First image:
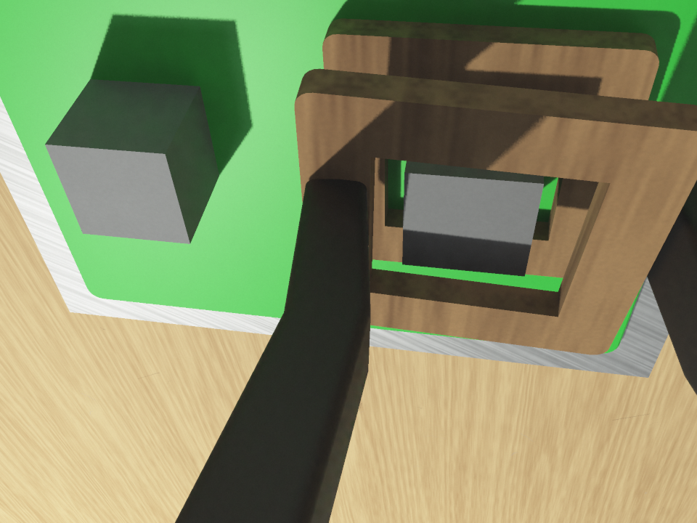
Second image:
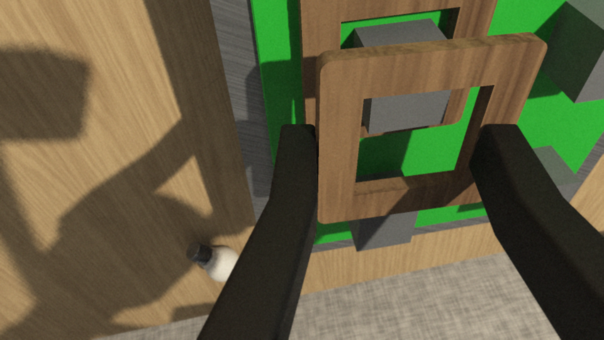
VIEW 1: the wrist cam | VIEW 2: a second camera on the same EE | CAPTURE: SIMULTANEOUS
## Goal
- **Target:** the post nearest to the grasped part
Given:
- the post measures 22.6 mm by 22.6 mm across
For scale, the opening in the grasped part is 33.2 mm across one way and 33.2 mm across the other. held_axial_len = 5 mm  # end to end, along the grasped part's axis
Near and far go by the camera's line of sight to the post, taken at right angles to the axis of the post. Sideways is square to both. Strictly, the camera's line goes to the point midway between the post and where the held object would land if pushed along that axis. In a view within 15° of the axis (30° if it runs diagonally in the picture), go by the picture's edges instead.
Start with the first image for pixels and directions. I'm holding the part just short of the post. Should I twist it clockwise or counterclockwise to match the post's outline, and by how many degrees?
Counterclockwise, 2 degrees.
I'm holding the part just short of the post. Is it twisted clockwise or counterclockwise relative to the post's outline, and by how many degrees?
Clockwise, 2 degrees.
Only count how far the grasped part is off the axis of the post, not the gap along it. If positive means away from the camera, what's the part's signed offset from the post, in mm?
-7.6 mm
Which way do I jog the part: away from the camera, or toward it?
away
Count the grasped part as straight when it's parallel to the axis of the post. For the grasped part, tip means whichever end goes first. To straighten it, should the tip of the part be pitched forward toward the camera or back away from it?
The tip should be pitched back away from the camera.
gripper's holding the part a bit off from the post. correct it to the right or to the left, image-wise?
to the left
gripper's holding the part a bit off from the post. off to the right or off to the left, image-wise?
to the right
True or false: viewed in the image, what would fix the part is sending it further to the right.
False
